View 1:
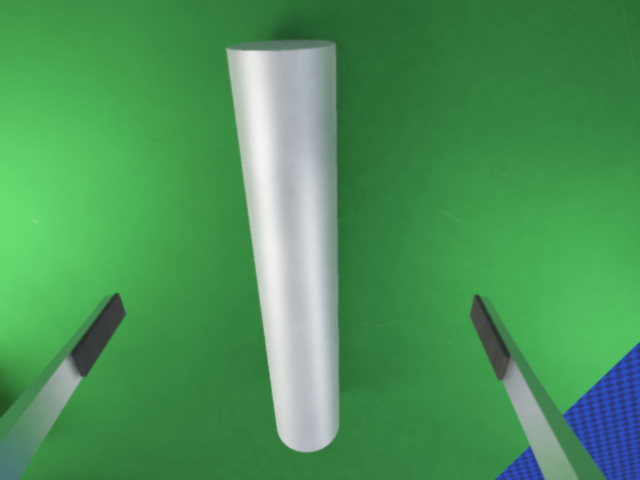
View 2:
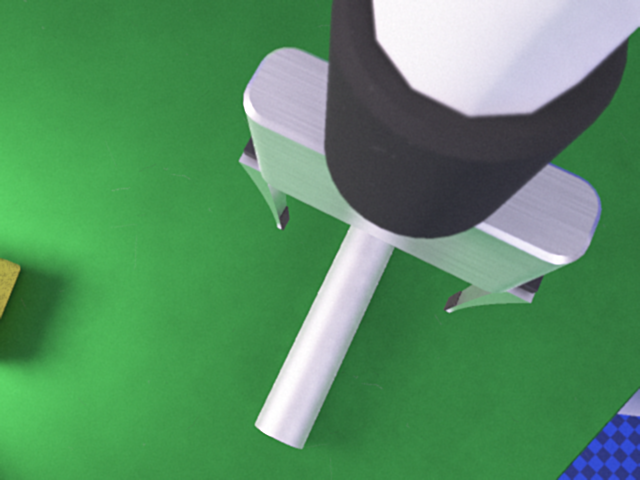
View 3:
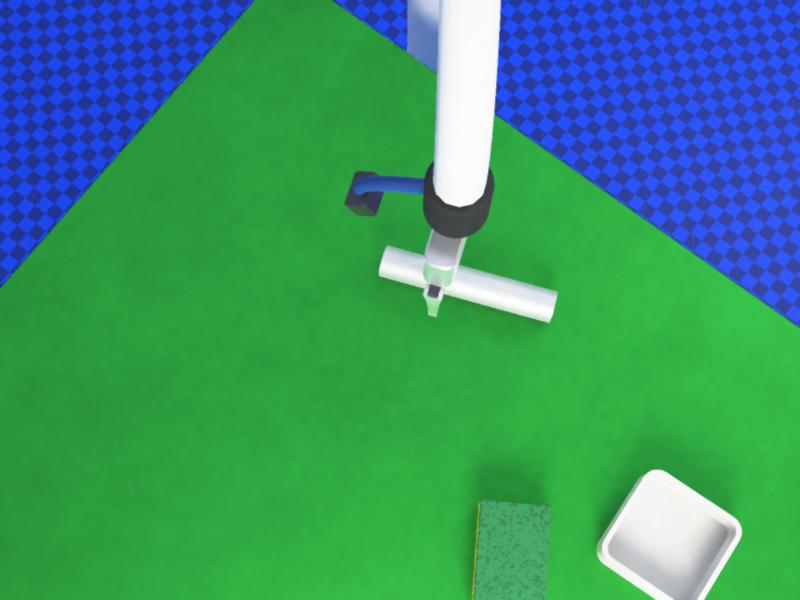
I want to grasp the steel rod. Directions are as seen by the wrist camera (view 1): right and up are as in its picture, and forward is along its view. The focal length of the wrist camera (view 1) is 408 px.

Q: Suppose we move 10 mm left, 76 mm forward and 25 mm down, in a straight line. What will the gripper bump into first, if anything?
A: Nothing
